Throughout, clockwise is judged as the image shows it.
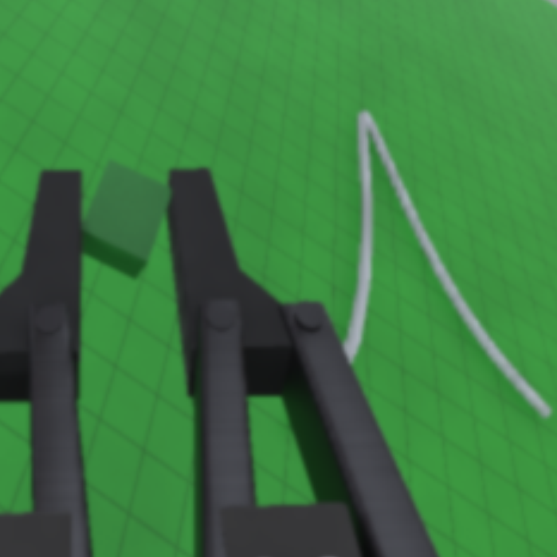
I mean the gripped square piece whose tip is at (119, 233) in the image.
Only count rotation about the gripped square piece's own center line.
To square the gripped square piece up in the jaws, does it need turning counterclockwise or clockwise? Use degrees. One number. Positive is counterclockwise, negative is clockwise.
+24.0

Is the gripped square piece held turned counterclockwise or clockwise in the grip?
clockwise
